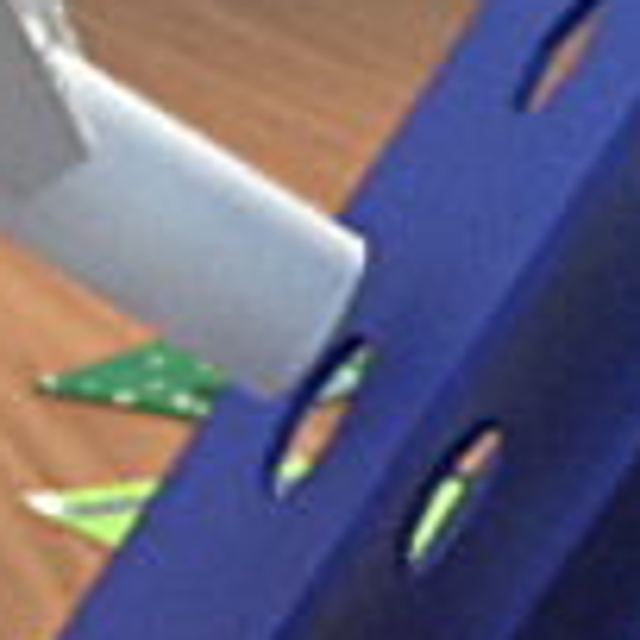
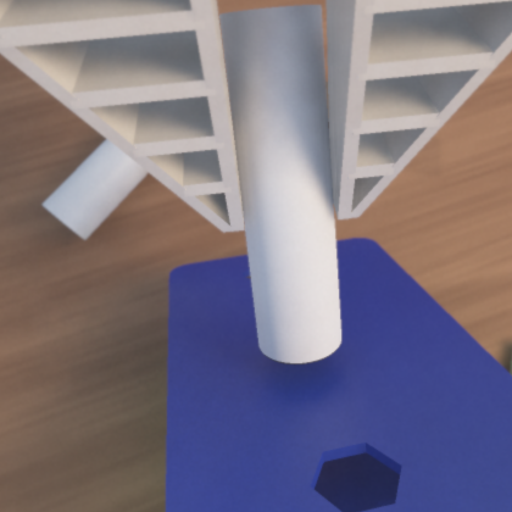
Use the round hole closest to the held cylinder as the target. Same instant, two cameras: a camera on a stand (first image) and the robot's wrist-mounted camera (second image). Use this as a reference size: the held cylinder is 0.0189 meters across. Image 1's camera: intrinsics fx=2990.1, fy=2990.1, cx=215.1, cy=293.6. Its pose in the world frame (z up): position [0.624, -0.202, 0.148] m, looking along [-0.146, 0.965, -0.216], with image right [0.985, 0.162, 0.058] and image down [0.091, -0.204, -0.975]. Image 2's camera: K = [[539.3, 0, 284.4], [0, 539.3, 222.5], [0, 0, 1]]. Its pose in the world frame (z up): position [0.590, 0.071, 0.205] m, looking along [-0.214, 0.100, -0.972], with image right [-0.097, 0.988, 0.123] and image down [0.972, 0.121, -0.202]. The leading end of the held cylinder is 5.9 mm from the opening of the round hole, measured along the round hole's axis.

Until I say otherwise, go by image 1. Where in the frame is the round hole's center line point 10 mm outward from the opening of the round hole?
x=230, y=364

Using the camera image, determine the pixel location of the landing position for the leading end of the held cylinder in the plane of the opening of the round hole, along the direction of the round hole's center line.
x=358, y=350

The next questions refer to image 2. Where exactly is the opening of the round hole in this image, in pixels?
x=299, y=341

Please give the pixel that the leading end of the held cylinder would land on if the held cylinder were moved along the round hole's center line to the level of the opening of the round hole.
x=302, y=361

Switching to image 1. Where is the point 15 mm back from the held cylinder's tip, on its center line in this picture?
x=186, y=242

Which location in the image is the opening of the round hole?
x=311, y=414

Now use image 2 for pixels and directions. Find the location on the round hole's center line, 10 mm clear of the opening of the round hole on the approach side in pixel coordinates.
x=296, y=305

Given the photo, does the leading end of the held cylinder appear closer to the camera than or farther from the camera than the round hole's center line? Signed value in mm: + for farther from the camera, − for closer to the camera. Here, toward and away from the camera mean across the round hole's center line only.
-8.4

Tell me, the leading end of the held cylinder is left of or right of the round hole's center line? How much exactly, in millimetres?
0.1 mm right

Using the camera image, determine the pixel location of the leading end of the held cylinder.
x=300, y=338

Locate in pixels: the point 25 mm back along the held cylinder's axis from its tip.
x=290, y=237

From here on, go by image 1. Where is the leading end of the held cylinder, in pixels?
x=310, y=320
